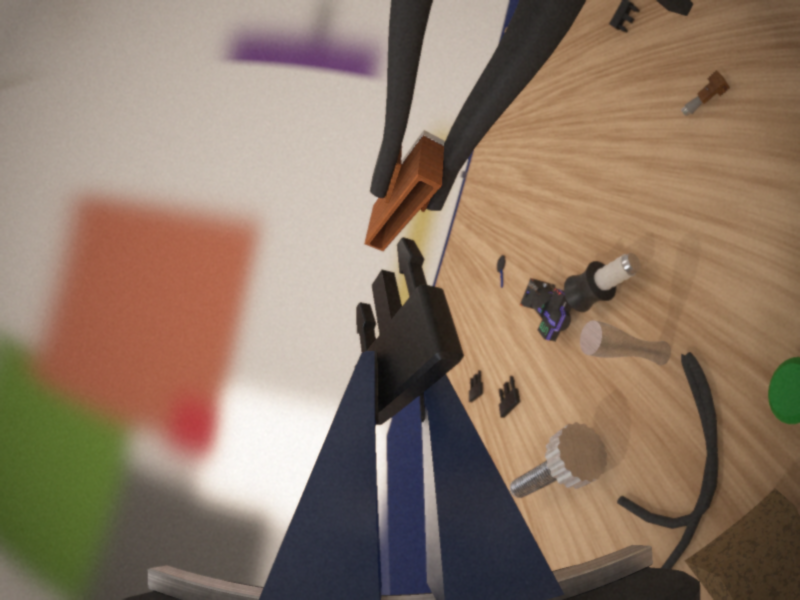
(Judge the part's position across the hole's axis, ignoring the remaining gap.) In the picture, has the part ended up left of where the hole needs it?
Yes

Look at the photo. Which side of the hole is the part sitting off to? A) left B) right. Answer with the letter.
A

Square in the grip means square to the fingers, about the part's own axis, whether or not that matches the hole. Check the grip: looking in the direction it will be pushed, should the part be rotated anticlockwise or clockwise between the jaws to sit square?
It should be rotated anticlockwise between the jaws.

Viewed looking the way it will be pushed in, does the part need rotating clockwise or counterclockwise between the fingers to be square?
counterclockwise

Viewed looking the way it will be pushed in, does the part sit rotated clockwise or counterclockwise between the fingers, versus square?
clockwise

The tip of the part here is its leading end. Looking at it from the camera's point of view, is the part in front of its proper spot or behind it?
behind

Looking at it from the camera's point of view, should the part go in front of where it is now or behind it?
front

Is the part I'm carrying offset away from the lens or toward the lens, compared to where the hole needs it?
It's offset away from the lens.

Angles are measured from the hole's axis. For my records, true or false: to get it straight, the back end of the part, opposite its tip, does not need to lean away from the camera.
False

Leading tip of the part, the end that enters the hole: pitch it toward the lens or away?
Toward the lens

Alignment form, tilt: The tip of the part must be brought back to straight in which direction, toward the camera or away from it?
The tip must be brought back 12° toward the camera.

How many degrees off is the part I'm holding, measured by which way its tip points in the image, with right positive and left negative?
-15°
